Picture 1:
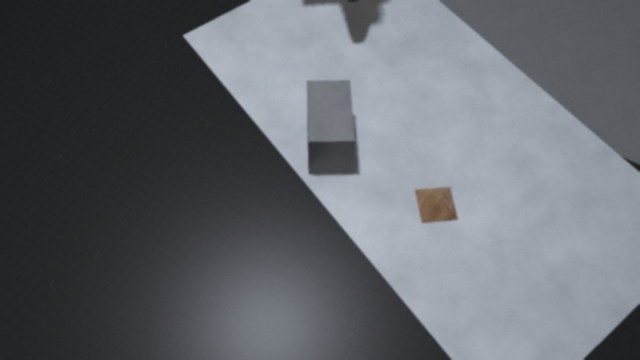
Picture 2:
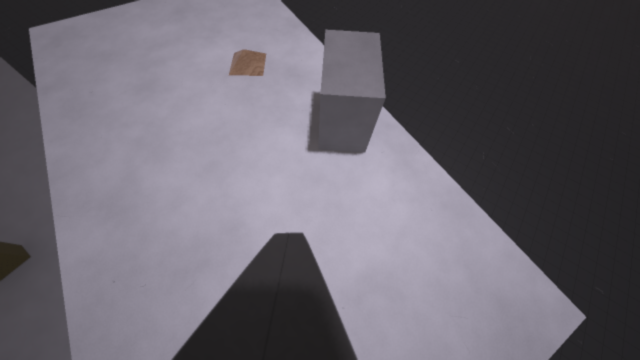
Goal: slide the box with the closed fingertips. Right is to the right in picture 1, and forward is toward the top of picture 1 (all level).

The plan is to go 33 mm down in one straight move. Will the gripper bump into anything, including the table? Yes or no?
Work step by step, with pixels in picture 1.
Path of the gripper's tip: (352, 1) to (350, 23)
Height above the table: 76 mm to 44 mm
Nothing is in the way.
Answer: No
